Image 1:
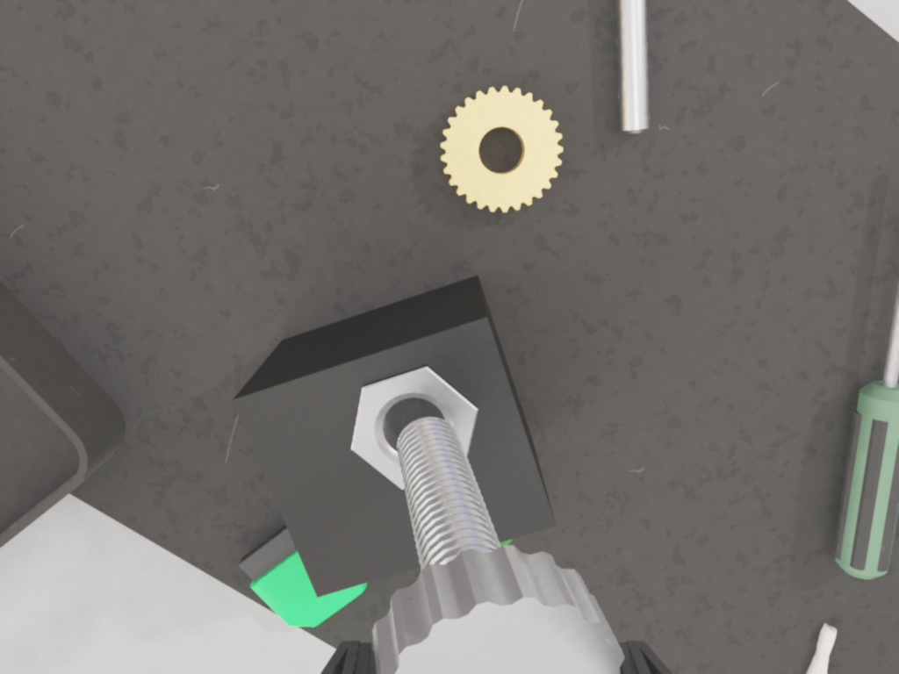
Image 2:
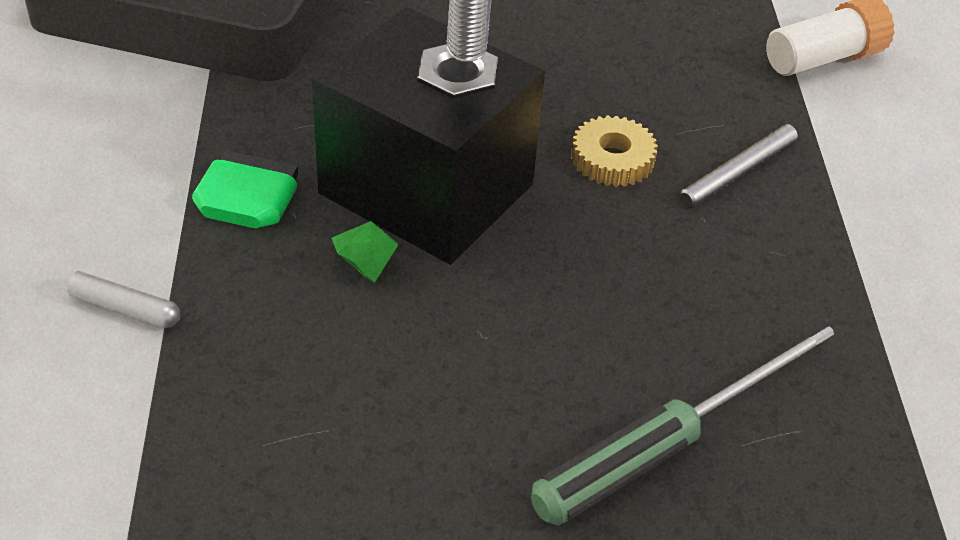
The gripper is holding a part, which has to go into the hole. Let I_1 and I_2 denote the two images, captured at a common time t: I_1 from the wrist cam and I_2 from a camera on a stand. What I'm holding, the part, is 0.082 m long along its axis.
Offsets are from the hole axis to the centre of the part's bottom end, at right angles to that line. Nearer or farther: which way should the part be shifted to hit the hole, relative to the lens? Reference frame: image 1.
Farther

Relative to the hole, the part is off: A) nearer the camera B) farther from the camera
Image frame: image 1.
A

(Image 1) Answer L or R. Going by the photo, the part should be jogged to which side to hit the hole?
L

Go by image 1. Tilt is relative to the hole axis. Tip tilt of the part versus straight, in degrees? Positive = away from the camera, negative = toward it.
-5°

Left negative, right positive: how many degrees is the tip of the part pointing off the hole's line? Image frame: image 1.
-10°

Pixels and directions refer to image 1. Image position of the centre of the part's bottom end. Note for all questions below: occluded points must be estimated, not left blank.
[427, 444]

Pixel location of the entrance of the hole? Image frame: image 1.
[414, 430]

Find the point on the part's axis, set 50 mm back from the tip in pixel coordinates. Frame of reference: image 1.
[464, 570]

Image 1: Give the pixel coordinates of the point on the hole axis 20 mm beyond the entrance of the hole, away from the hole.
[410, 461]

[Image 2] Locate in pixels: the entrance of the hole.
[458, 66]

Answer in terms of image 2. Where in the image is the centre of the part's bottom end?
[466, 47]

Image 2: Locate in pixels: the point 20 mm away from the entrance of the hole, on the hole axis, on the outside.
[460, 24]

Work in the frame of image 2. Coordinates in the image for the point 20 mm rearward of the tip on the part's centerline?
[469, 11]

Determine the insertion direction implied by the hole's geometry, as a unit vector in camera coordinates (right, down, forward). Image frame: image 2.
[-0.05, 0.69, 0.72]

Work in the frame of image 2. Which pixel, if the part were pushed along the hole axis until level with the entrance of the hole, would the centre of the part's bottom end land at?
[465, 70]

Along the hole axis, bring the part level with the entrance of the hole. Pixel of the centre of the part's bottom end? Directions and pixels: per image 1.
[429, 427]

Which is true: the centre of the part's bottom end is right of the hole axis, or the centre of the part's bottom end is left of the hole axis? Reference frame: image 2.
right

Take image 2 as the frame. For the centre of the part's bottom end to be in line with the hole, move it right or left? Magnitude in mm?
left, 3.0 mm
